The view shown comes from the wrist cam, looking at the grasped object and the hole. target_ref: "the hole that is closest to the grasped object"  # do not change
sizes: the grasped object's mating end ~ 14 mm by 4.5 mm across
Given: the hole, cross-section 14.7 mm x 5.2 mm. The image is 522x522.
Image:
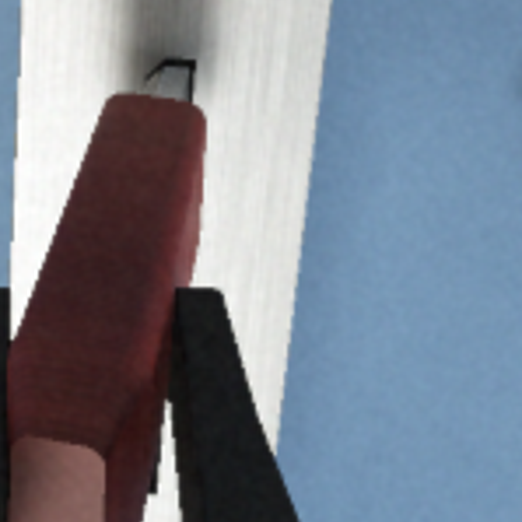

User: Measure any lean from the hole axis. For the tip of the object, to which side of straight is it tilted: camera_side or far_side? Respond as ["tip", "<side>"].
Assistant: ["tip", "far_side"]
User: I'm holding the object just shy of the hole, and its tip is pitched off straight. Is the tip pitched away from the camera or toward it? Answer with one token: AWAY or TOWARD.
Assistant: AWAY
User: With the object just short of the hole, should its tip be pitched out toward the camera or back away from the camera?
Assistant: Out toward the camera
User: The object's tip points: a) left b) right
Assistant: b
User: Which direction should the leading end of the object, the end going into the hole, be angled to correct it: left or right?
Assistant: left
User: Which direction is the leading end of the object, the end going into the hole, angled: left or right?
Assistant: right
